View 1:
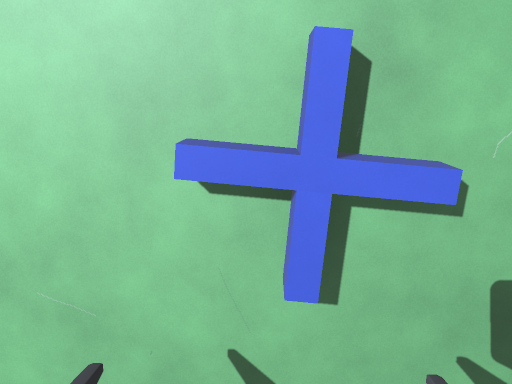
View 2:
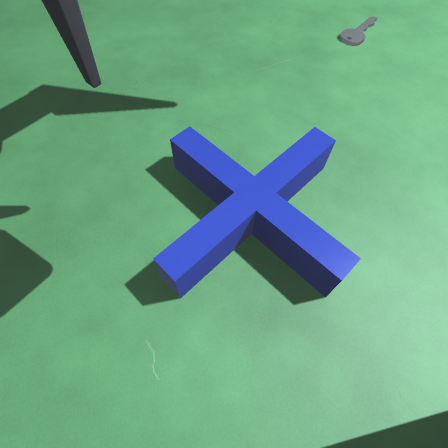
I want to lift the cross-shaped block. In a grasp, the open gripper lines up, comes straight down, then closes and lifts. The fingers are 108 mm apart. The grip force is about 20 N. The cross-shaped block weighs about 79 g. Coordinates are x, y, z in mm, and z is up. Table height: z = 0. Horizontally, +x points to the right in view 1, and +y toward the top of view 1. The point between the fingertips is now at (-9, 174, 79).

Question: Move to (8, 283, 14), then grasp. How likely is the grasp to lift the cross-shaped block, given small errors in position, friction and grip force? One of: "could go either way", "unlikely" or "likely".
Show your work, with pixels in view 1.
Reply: Open fingertips: (181, 51) and (433, 54)
Their height above the table: 14 mm
Way in: clear.
The fingers overlap it by 12 mm from their tips.
Width at the pads: 14 mm
Once gripped, the pads press on it head-on.
Weight: about 79 g
Center of mass: (313, 169), 51 mm horizontally from the middle of where it's gripped
The pads can hold that.
Answer: likely

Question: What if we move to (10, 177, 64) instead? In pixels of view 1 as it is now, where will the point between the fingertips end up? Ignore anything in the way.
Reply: (314, 340)
